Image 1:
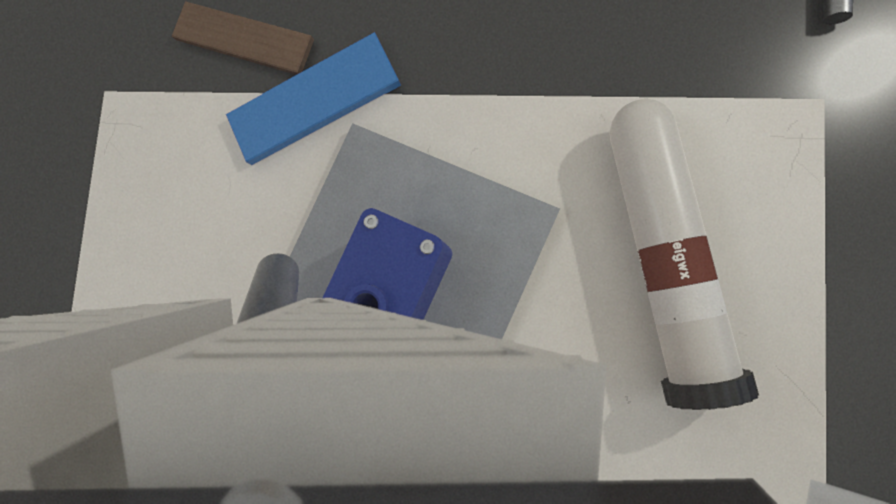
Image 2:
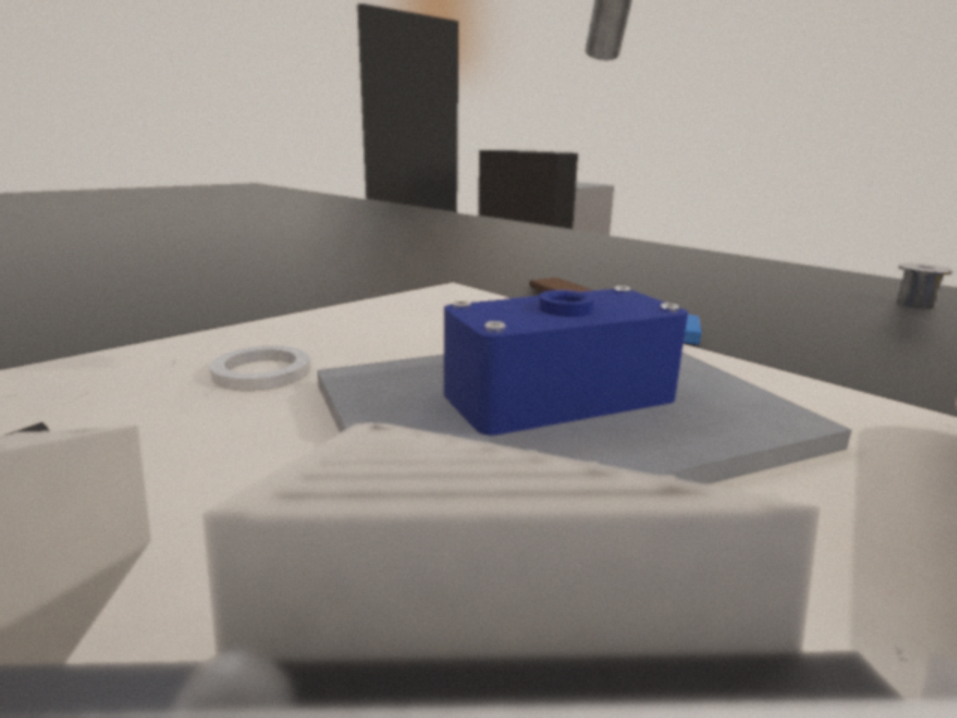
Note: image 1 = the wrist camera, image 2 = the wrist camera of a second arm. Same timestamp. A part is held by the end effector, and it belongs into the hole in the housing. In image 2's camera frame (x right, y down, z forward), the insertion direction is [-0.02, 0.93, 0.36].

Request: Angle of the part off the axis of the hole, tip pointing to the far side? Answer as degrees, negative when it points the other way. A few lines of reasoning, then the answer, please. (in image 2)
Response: If it were straight, the part would be seen about 97° from end-on
It's seen about 66° from end-on
Its back end leans 97 - 66 = 31° to the near side, so its tip points to the far side
Final answer: 31

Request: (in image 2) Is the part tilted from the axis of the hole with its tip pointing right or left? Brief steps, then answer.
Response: Tip at (602, 52)
10 mm back along its center line: (610, 14)
If it were straight, that would be at (605, 11)
The difference has a component of 4.7 px right
At about 3.74 px/mm, that's 4.7 / 3.74 = 1.3 mm
Its back end leans asin(1.3 / 10) = 7° that way, so its tip points left
Final answer: left

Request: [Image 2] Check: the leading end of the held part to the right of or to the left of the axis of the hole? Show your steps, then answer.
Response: Tip at (602, 52), hole at (566, 296)
Gap along the axis ≈ 69.2 mm
Pushed straight in, it lands at (582, 292)
Its miss has a component of 15.0 px right
Scale that way ≈ 3.19 px/mm
Offset = 15.0 / 3.19 = 4.7 mm
Final answer: right

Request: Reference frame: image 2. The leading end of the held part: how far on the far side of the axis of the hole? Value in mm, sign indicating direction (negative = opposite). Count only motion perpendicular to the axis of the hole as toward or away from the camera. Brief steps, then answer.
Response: Image 2: tip at (602, 52), hole at (566, 296)
Image 1: tip at (277, 272), hole at (364, 306)
Let g be the gap along the axis, d the offset away from image 2's camera, and s the offset to the right in image 2
s ≈ 4.7 mm
In image 2 it looks 68.8 mm out along the axis: 0.97 g + 0.24 d = 68.8
In image 1 it looks -8.4 mm across the axis (down is positive): -0.85 d - 0.53 s = -8.4
Solving: g = 69.2 mm, d = 7.0 mm
Final answer: 7.0
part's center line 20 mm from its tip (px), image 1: (271, 302)
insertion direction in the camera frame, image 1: [0.14, 0.11, 0.98]
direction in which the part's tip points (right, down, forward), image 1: [-0.26, -0.27, 0.93]
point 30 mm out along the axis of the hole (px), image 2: (574, 197)
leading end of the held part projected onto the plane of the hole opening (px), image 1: (365, 284)

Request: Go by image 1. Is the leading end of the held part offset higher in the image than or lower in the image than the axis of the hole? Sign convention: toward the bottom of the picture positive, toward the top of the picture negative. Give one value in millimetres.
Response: -8.4

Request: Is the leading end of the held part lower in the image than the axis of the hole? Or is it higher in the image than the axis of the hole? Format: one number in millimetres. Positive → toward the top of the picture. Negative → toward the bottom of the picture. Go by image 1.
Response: 8.4

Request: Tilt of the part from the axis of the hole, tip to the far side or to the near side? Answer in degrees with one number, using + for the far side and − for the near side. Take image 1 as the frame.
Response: 25

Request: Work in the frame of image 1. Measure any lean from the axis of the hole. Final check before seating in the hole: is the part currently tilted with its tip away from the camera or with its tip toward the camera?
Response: It is tilted with its tip 25° away from the camera.
